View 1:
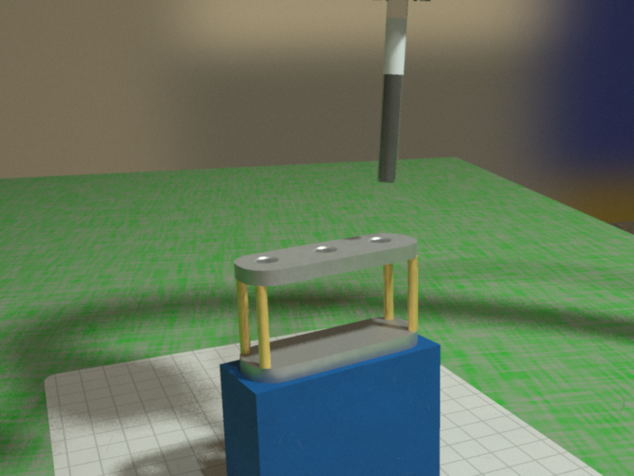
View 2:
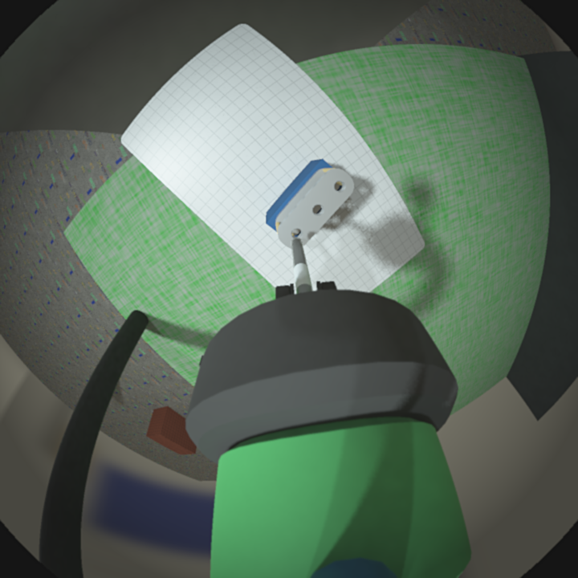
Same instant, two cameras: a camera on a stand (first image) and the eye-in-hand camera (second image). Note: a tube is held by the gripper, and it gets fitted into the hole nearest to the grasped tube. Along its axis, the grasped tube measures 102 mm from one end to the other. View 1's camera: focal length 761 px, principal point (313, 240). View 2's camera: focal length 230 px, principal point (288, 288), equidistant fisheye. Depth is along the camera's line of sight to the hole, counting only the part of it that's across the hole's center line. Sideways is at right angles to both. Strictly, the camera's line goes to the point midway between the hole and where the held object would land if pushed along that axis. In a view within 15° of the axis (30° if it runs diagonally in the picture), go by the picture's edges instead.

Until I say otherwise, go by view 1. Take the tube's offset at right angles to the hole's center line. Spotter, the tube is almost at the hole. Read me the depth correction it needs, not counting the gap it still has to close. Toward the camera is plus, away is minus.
-2 mm
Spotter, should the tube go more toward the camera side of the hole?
No
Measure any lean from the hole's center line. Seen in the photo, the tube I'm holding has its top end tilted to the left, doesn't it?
No
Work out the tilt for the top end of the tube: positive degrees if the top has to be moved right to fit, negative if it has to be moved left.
-4.2°
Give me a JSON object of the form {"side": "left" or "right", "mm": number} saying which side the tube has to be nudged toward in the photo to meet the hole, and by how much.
{"side": "left", "mm": 4}
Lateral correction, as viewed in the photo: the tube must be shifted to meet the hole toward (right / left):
Left
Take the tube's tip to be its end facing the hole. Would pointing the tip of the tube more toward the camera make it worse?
Yes
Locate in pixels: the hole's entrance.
(379, 240)
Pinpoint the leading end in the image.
(386, 181)
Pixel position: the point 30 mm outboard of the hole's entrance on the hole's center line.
(378, 180)
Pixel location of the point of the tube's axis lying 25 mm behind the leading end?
(389, 129)
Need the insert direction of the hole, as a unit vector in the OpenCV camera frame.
[0.03, 0.97, 0.23]
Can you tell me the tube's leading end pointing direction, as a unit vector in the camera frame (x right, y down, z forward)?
[-0.04, 0.98, 0.20]
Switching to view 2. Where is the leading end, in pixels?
(296, 242)
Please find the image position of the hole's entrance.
(297, 233)
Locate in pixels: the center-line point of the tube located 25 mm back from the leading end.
(298, 254)
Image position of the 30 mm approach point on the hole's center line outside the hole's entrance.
(301, 243)
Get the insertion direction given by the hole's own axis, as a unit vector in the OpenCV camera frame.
[-0.09, -0.49, 0.86]
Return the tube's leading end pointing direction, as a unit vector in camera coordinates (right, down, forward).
[-0.03, -0.54, 0.84]
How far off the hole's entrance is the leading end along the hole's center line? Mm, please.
30 mm
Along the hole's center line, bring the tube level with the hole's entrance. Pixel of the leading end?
(292, 232)
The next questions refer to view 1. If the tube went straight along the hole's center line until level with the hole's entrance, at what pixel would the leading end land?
(387, 241)
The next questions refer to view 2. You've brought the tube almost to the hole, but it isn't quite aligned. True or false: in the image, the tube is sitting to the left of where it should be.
True
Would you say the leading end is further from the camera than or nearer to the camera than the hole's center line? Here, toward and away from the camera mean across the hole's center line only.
nearer
